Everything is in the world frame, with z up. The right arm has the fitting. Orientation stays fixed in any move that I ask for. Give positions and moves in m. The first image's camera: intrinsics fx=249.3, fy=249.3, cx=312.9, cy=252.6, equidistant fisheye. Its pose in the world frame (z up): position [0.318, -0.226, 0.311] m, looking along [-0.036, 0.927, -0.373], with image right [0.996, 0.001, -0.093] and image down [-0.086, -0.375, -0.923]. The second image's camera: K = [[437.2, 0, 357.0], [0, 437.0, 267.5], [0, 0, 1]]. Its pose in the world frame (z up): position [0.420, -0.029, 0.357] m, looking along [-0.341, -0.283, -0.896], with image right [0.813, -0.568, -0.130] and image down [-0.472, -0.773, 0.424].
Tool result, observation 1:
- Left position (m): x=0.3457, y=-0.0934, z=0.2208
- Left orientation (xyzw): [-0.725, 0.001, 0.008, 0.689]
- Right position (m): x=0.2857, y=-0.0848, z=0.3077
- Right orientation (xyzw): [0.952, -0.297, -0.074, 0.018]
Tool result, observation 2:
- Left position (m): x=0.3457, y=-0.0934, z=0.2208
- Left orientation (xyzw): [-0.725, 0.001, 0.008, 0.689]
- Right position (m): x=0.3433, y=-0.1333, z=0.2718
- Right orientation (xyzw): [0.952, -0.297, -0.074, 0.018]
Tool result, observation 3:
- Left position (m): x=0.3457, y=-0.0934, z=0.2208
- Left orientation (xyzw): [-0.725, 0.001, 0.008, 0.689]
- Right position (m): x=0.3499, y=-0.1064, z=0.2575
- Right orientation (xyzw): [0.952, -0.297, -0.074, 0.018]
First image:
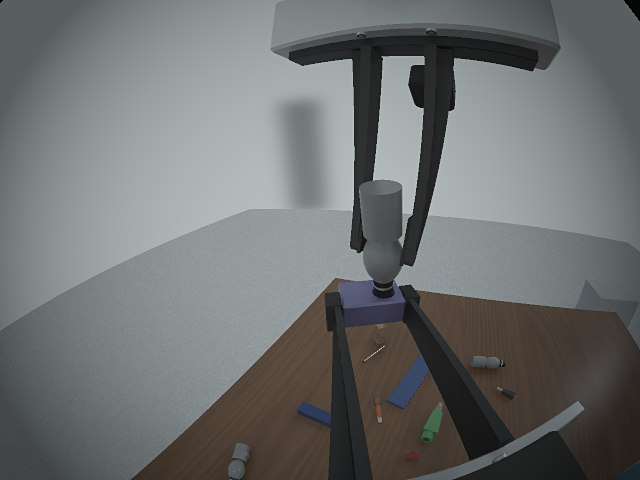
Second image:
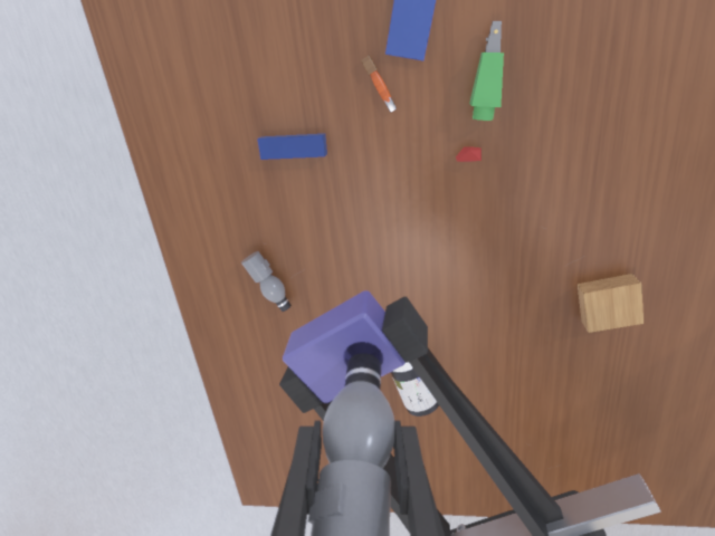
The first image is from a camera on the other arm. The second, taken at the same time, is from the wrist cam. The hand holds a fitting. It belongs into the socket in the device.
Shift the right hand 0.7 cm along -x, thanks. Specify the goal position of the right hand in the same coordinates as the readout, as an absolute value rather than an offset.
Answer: x=0.3429, y=-0.1064, z=0.2575

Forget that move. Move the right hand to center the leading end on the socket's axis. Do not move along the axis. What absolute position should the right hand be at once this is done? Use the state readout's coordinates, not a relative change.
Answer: x=0.3506, y=-0.1045, z=0.2576

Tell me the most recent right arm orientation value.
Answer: [0.952, -0.297, -0.074, 0.018]
